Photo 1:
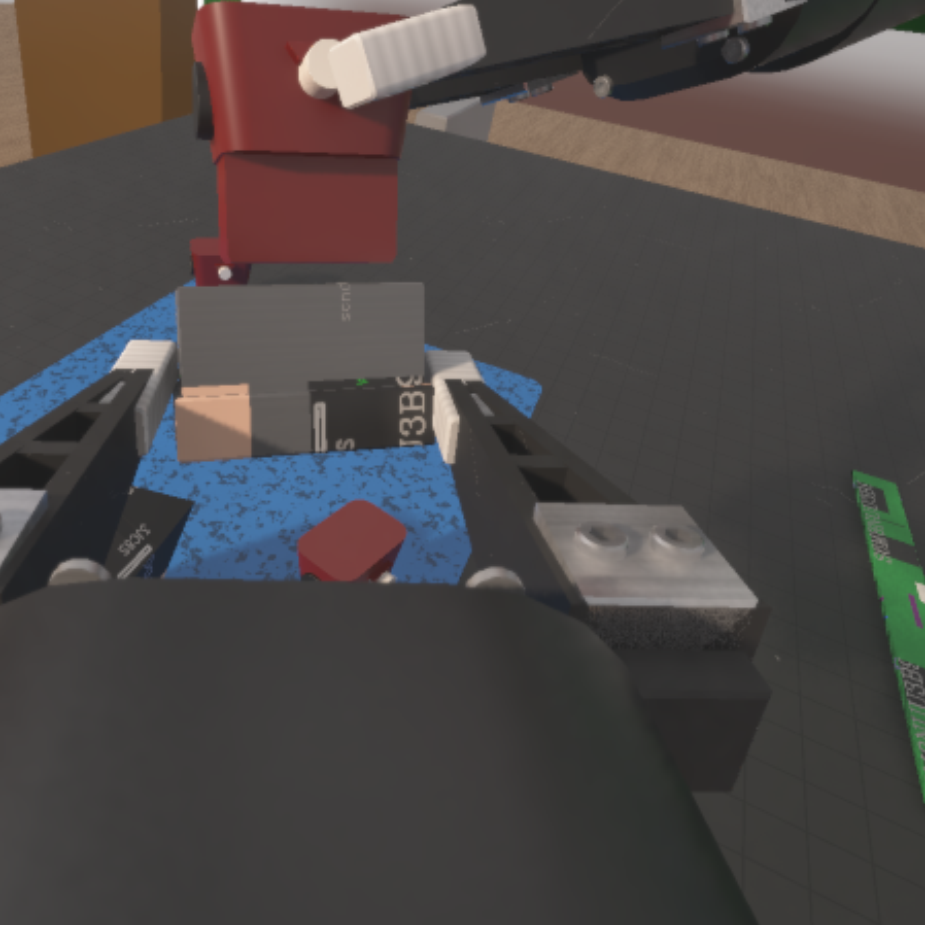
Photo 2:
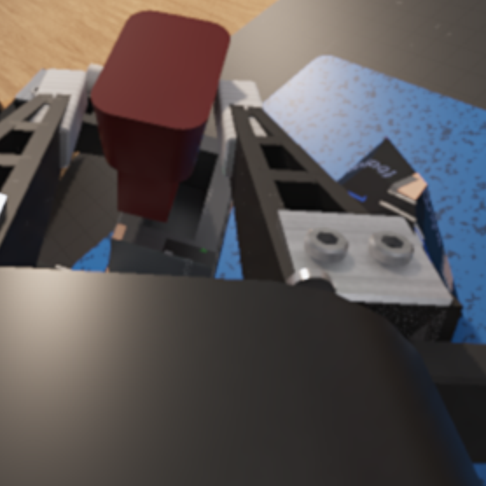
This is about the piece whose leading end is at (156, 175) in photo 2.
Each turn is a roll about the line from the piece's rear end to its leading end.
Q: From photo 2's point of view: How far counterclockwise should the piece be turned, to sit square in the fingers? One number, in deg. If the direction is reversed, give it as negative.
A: 13
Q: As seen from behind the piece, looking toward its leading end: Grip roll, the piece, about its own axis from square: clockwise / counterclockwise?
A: Clockwise
